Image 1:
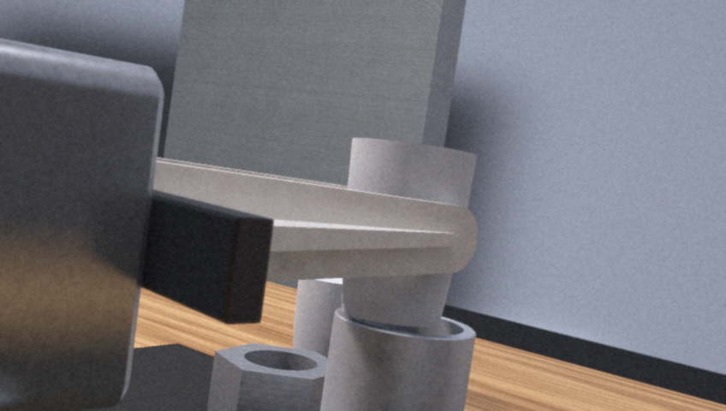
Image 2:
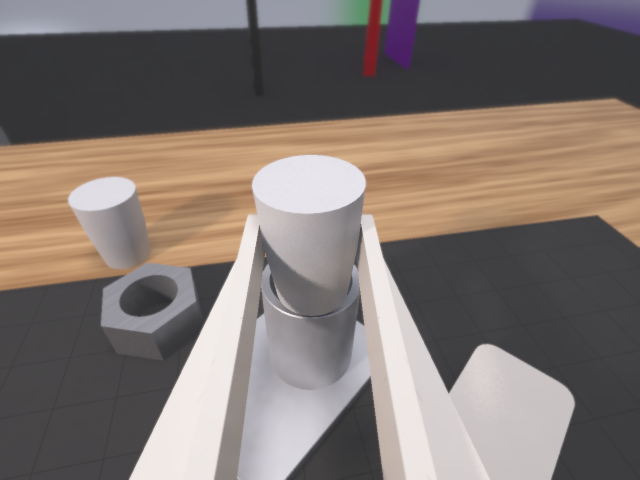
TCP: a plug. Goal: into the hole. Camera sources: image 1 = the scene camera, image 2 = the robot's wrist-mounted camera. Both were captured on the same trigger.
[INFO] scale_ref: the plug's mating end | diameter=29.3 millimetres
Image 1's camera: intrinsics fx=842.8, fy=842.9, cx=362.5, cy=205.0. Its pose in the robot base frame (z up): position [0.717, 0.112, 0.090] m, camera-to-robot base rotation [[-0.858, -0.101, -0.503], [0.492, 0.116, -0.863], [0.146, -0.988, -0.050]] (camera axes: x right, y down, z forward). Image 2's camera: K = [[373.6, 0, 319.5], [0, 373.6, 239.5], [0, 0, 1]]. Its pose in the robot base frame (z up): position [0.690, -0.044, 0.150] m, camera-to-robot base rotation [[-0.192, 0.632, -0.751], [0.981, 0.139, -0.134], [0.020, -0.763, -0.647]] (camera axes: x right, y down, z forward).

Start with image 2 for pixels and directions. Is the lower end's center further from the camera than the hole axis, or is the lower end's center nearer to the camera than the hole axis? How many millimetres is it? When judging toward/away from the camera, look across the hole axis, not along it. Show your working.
Image 2: lower end at (312, 287), hole at (311, 278)
Image 1: lower end at (390, 316), hole at (405, 320)
Let g be the gap along the axis, d the offset away from image 2's camera, and s the offset to the right in image 2
s ≈ 0.5 mm
In image 2 it looks -3.4 mm out along the axis: 0.69 g + 0.72 d = -3.4
In image 1 it looks 0.4 mm out along the axis: 0.98 g + 0.13 d - 0.12 s = 0.4
Solving: g = 1.3 mm, d = -5.9 mm
So: 5.9 mm nearer
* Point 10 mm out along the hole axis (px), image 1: (411, 281)
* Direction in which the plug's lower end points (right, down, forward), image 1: [-0.14, 0.99, 0.02]
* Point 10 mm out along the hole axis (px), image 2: (311, 257)
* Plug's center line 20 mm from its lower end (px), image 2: (311, 243)
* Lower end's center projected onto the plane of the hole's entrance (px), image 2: (312, 290)
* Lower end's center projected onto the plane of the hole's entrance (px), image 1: (389, 321)
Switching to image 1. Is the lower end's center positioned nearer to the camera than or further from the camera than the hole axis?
Nearer
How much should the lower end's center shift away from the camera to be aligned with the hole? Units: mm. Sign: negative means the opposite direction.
4.6
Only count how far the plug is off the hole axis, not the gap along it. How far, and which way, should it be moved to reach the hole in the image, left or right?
3.8 mm right
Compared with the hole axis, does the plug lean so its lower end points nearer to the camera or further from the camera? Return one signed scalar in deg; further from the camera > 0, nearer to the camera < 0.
-2
